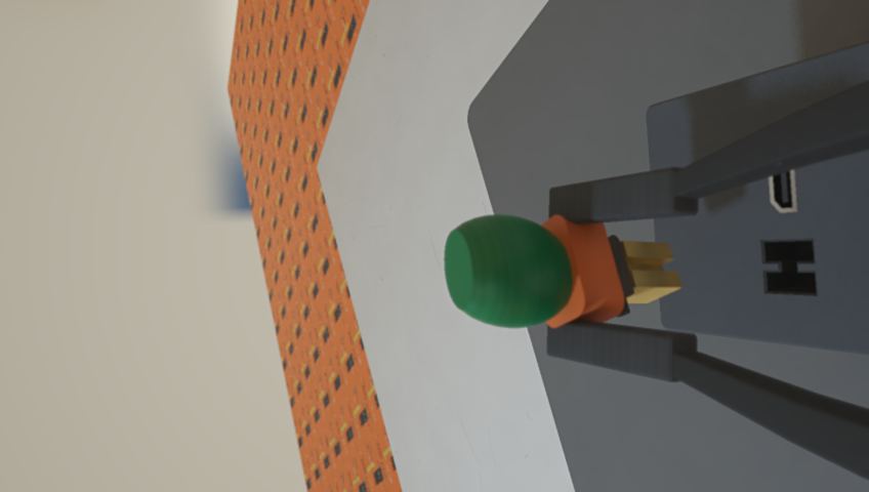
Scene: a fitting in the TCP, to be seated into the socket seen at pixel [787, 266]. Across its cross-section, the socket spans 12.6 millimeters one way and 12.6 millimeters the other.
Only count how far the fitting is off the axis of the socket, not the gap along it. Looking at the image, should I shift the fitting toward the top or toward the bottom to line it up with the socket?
Shift it toward the bottom of the image.
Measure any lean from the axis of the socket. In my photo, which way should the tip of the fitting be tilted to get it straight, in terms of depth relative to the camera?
Toward the camera
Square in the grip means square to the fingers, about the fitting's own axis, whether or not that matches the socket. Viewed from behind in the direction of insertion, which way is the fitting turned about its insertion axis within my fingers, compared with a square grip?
Anticlockwise
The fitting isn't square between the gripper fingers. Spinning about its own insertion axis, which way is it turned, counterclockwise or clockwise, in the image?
counterclockwise
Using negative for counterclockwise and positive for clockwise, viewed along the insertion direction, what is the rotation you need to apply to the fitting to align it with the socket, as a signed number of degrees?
+22°
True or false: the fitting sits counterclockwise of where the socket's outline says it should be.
True.
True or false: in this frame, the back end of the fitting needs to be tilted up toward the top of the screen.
False
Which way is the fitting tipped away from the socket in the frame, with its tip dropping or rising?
dropping
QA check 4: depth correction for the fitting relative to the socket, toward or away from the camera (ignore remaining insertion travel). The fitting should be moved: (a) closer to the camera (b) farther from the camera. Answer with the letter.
a
